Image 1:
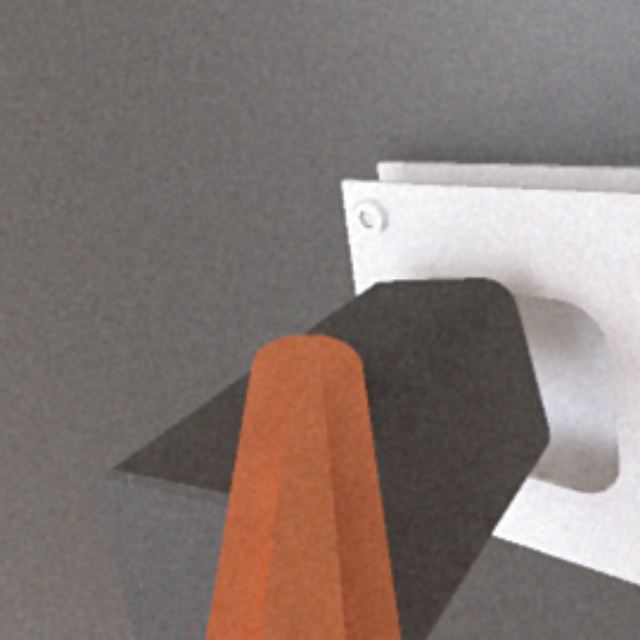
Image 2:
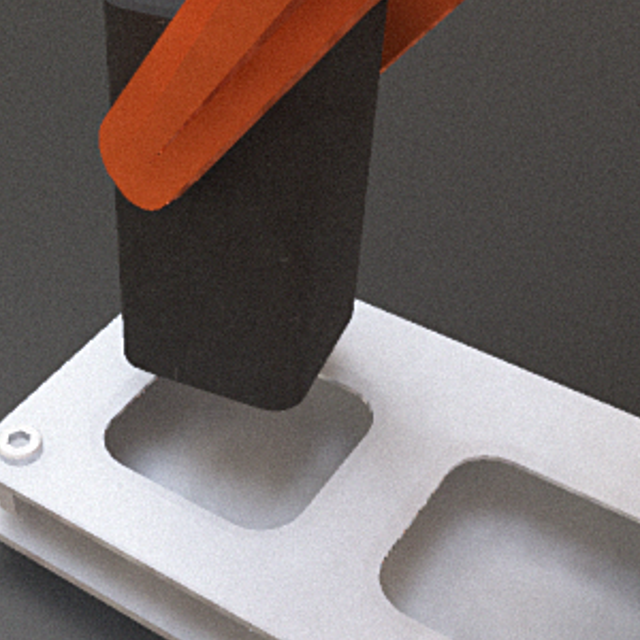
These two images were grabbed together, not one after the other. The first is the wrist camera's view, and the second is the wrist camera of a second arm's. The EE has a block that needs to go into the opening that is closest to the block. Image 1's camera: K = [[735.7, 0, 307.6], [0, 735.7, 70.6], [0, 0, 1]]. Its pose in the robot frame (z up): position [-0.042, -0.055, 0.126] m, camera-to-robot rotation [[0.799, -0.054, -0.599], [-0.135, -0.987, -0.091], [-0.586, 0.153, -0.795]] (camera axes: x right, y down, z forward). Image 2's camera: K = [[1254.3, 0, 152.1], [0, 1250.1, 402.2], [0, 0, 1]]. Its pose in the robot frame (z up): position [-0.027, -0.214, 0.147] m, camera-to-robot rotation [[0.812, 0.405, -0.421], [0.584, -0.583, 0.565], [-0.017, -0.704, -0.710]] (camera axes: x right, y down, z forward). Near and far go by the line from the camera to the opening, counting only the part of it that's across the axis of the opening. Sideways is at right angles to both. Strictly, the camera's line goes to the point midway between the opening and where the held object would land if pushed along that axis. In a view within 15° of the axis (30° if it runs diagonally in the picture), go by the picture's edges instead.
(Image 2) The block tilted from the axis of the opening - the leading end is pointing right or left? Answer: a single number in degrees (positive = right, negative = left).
1
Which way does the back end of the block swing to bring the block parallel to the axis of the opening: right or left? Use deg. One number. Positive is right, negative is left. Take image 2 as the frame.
1
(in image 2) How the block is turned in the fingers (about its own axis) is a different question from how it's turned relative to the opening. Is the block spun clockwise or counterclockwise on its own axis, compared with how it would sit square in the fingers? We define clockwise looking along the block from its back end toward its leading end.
Counterclockwise
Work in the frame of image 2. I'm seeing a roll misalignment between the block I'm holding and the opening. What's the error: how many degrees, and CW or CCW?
9° CCW
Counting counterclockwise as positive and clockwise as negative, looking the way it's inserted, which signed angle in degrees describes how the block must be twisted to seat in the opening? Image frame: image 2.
-9°
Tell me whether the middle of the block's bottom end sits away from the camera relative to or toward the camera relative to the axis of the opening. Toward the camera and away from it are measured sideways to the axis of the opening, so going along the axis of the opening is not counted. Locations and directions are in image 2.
Away
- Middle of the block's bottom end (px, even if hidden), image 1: (453,360)
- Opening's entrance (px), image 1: (510,387)
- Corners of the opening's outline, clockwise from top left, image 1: (412,282), (602,307), (622,508), (434,454)
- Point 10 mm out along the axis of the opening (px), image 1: (483,423)
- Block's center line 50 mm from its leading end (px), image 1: (207,613)
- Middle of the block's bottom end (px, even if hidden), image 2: (240,334)
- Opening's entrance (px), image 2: (239,420)
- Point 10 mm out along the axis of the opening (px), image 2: (241,365)
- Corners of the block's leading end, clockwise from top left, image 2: (197,261), (355,306), (288,417), (119,363)
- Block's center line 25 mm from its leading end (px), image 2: (244,175)
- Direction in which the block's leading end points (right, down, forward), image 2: [0.03, 0.71, 0.70]
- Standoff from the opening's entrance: 7.7 mm
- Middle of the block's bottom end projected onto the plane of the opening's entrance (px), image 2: (238,375)
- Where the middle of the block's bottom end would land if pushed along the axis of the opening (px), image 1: (475,337)
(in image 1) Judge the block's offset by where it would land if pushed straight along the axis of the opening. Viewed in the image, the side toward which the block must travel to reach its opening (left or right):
Right
